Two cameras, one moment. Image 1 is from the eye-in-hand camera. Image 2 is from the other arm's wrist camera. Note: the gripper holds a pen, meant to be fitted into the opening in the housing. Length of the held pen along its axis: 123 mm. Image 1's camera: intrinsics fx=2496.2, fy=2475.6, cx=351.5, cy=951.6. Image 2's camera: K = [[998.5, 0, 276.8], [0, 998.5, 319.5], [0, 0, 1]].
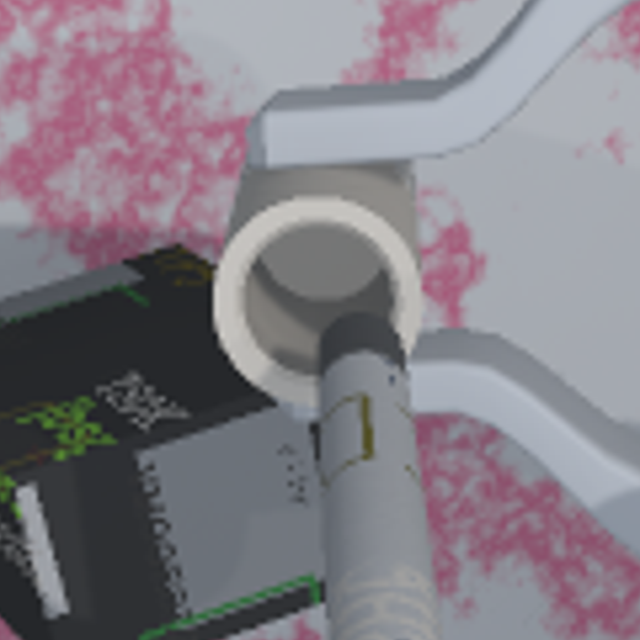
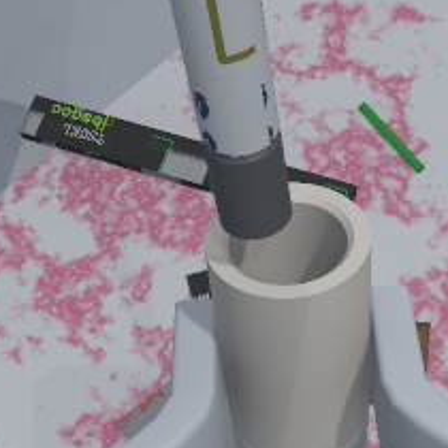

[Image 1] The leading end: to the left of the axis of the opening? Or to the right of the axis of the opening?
right
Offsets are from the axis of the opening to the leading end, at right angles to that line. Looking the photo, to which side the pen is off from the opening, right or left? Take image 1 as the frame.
Right
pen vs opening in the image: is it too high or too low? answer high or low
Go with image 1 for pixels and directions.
low
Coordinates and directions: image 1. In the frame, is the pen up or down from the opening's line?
It's down from the line in the frame.
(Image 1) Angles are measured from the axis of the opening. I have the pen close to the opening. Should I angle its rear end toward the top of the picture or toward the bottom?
Top
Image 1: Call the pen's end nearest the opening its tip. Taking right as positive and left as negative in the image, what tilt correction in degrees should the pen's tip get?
2°
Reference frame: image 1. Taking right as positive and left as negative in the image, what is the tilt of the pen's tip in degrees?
-2°
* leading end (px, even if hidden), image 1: [359, 351]
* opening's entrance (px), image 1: [317, 303]
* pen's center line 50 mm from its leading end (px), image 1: [379, 571]
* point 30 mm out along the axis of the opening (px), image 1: [310, 394]
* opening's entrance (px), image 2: [287, 237]
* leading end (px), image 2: [256, 220]
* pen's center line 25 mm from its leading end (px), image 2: [218, 15]
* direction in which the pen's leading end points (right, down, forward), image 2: [0.12, 0.64, 0.76]
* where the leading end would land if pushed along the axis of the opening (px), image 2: [261, 261]
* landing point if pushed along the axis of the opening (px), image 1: [360, 334]
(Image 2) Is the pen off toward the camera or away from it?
toward
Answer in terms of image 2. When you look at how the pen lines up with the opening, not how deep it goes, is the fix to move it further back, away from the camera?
Yes
